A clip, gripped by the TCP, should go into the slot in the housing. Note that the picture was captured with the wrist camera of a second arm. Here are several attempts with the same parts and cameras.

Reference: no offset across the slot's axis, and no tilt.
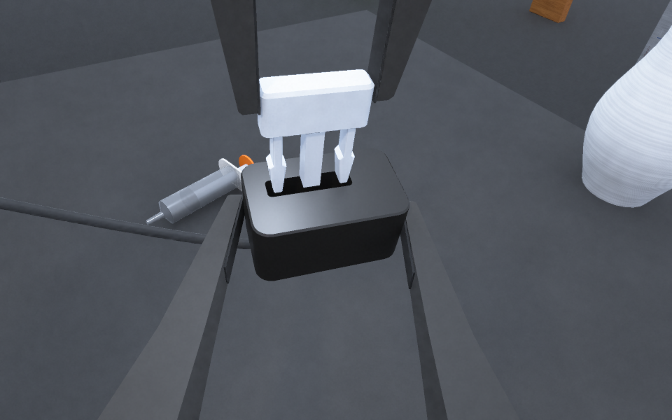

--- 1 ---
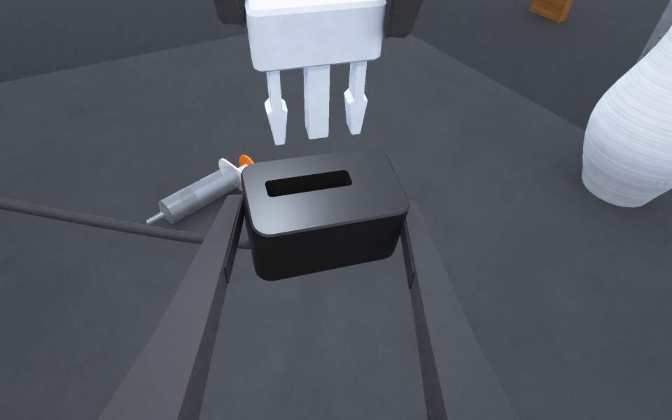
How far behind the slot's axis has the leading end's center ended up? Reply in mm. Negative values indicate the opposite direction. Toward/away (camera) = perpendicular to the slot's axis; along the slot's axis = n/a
-2.6
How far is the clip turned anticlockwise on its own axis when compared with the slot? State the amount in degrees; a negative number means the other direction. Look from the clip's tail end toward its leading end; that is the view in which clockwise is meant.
-2
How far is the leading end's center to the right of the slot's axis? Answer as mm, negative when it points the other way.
1.2
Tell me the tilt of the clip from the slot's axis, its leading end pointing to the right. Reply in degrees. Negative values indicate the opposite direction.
4
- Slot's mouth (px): [309, 183]

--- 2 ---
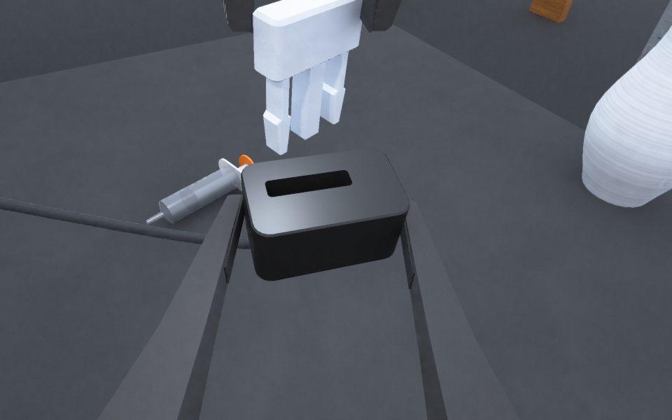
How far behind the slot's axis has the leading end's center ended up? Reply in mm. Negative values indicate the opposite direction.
-0.1
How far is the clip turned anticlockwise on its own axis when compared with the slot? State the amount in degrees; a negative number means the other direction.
32
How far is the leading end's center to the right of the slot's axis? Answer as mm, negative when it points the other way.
-2.6
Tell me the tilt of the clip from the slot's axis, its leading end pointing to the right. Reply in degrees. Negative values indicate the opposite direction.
-1
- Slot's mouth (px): [309, 183]

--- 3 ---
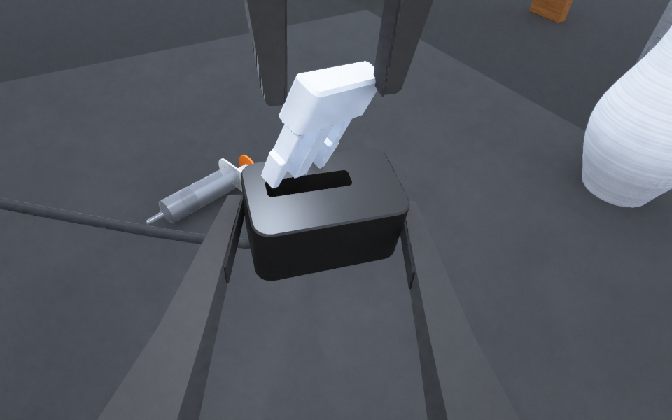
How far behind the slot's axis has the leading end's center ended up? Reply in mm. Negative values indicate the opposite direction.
1.7
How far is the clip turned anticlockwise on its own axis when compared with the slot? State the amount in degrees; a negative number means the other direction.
30
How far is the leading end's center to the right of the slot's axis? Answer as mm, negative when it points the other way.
-5.4
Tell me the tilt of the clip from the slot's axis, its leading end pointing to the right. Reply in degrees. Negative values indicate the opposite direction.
-19
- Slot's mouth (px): [309, 183]
